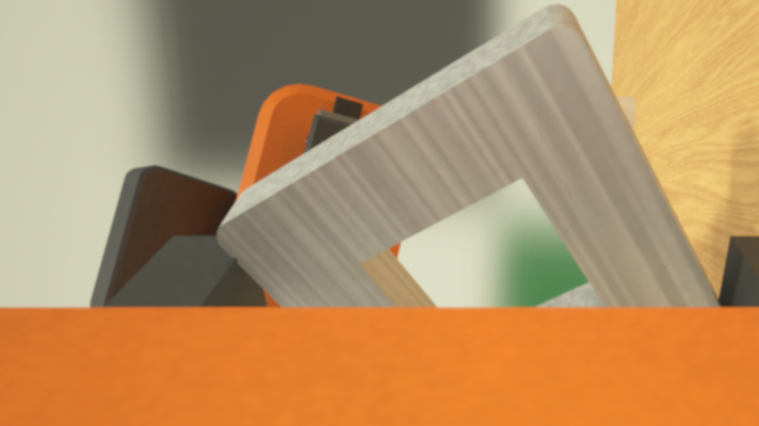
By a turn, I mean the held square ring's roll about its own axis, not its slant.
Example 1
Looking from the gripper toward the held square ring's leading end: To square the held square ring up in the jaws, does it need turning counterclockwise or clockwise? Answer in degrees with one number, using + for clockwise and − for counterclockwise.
31
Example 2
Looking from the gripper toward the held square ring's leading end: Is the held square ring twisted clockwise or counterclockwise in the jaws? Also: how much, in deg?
Counterclockwise, 31°
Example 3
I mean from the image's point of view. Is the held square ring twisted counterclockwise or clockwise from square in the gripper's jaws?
Counterclockwise
